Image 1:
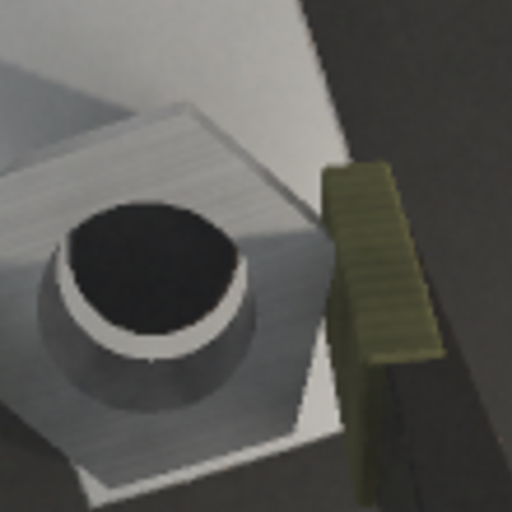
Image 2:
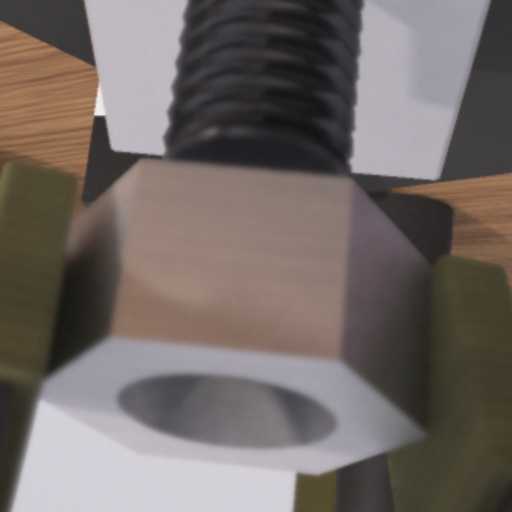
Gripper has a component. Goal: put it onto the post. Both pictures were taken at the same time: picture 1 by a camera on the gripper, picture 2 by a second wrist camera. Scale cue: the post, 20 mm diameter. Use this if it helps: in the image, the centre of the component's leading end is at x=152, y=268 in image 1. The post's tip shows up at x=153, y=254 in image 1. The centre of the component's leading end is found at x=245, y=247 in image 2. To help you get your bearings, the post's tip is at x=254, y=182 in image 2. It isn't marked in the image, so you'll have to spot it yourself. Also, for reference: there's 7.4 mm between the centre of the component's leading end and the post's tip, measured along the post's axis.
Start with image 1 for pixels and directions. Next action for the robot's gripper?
It's lined up and straight, so slide it straight on.
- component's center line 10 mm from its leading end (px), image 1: x=149, y=291
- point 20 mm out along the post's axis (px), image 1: x=147, y=298
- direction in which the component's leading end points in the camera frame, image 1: [0.05, -0.10, 0.99]
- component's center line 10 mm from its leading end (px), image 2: x=234, y=342
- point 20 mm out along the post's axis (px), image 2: x=233, y=368
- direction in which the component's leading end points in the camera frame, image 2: [0.12, -0.86, 0.50]
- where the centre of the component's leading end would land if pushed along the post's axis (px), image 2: x=253, y=182
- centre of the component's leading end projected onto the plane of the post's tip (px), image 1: x=154, y=253
